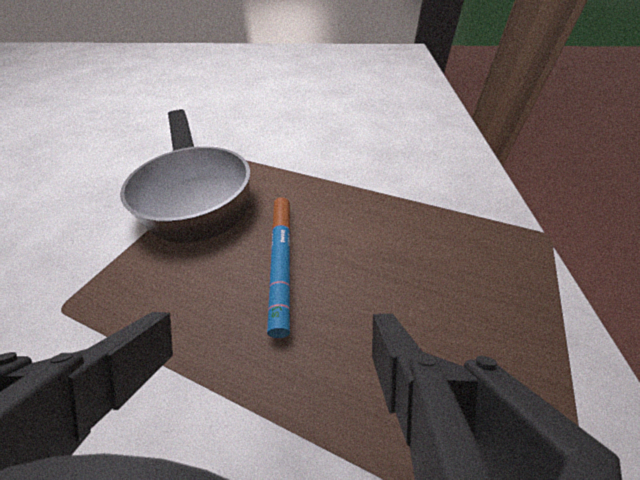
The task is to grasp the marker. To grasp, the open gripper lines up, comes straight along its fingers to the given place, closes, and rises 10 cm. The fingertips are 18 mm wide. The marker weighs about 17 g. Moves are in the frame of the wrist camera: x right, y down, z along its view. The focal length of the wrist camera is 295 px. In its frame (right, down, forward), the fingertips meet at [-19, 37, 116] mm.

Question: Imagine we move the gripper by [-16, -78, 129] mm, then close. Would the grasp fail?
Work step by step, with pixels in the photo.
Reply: Open fingertips: [231, 190] and [325, 190]
Their height above the table: 51 mm
Way in: clear.
Between the pads: nothing. They close 37 mm to the side of it.
Answer: Yes.

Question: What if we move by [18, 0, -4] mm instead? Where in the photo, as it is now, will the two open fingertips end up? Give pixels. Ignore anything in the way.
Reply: [215, 337] and [422, 338]

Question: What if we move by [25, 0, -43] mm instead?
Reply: [183, 389] and [503, 392]

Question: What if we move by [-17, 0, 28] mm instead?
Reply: [165, 316] and [326, 317]

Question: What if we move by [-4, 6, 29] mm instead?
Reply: [194, 327] and [354, 328]

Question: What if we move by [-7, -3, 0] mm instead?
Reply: [154, 325] and [353, 327]

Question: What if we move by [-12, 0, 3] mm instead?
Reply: [147, 331] and [340, 332]

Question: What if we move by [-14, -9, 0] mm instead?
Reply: [136, 310] and [335, 311]

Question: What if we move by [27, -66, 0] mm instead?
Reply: [239, 167] and [440, 167]
